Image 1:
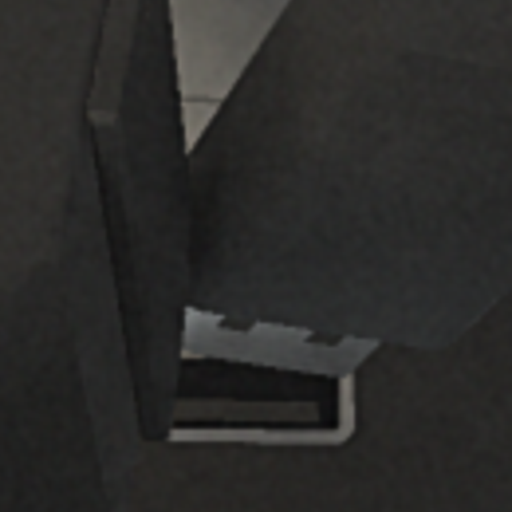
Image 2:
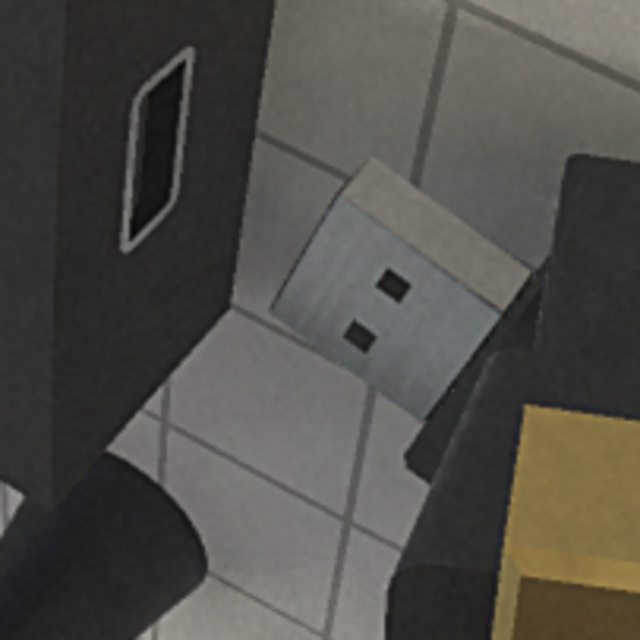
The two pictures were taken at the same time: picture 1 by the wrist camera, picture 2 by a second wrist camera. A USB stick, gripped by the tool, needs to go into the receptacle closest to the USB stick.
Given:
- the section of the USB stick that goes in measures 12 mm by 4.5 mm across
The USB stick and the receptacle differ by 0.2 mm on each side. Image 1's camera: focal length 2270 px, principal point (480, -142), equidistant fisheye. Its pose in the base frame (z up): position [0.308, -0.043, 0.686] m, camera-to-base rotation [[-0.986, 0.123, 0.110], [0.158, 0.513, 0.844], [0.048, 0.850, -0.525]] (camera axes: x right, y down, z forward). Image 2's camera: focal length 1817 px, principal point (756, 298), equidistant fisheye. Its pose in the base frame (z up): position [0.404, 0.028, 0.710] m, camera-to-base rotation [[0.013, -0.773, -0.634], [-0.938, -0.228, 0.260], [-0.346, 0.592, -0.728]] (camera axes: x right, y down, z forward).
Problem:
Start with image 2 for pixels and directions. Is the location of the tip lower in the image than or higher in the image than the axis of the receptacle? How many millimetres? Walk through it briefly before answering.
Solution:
Tip at (317, 234), receptacle at (155, 152)
Gap along the axis ≈ 11.8 mm
Pushed straight in, it lands at (156, 149)
Its miss has a component of 2.6 px toward the top of the picture
Scale that way ≈ 16.22 px/mm
Offset = 2.6 / 16.22 = 0.2 mm
Final answer: Higher, 0.2 mm
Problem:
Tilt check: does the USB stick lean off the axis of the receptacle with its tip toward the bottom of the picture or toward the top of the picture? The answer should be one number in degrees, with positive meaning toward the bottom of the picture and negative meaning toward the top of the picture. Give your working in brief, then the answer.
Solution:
Tip at (317, 234)
10 mm back along its center line: (451, 332)
If it were straight, that would be at (461, 309)
The difference has a component of 24.5 px toward the bottom of the picture
At about 16.77 px/mm, that's 24.5 / 16.77 = 1.5 mm
Its tail end leans asin(1.5 / 10) = 9° that way, so its tip points toward the top of the picture
Final answer: -9
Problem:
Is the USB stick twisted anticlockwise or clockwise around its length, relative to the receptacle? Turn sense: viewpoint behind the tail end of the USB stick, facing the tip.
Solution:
Clockwise
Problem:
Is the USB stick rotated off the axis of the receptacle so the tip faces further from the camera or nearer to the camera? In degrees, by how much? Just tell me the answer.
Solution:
Nearer, 11°
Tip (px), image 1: (252, 329)
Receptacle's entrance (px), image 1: (244, 393)
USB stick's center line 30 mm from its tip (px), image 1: (436, 114)
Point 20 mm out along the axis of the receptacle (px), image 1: (263, 282)
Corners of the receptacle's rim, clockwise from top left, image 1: (147, 355), (339, 359), (341, 431), (146, 428)
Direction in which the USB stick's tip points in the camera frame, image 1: [-0.38, 0.52, 0.77]
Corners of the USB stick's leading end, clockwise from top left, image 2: (371, 152), (300, 272), (265, 313), (335, 192)
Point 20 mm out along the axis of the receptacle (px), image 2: (433, 298)
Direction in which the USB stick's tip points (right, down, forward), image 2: [-0.80, -0.59, -0.12]
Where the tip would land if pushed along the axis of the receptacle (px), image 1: (242, 391)
